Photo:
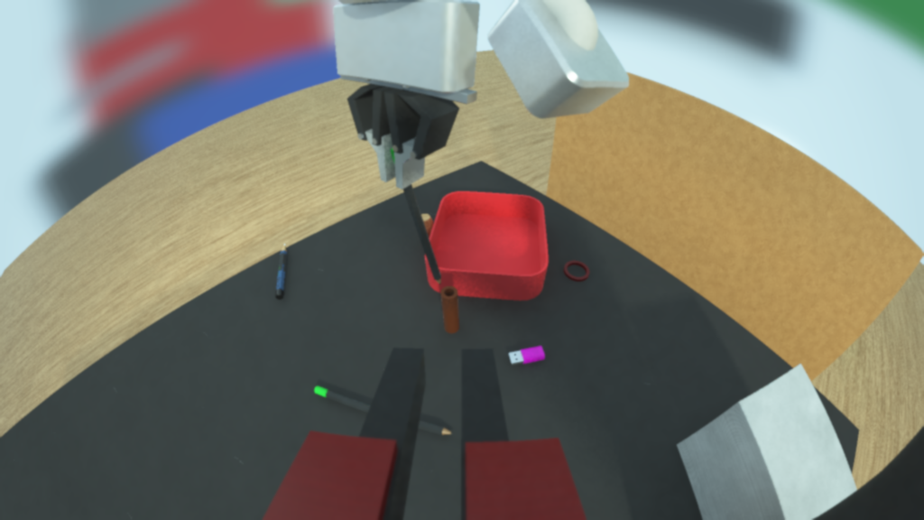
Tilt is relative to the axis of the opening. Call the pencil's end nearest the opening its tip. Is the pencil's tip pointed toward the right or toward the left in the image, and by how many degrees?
Toward the right, 9°
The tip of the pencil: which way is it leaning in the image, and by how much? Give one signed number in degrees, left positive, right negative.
-9°
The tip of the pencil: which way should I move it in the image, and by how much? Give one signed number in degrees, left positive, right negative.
9°
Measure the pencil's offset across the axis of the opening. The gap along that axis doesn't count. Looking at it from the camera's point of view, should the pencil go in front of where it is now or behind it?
front
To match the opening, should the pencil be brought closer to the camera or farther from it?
Closer
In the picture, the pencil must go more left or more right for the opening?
More right
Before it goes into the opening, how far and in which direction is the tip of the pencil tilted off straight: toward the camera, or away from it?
2° toward the camera
